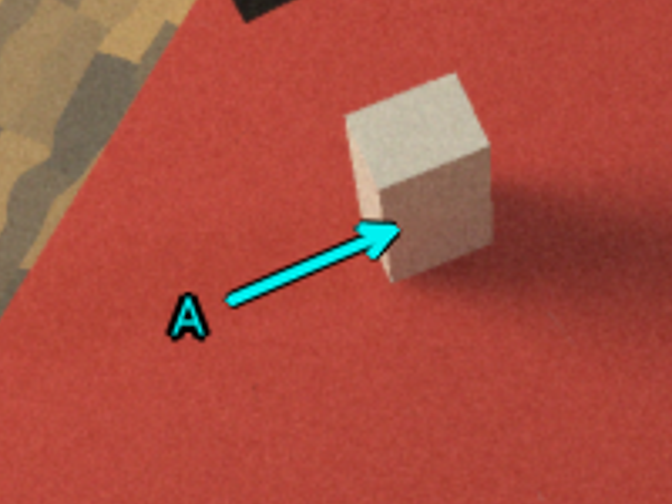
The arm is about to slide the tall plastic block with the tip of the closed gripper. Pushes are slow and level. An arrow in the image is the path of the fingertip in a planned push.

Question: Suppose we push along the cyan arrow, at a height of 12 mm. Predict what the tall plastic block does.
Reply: It slides along with almost no turn.
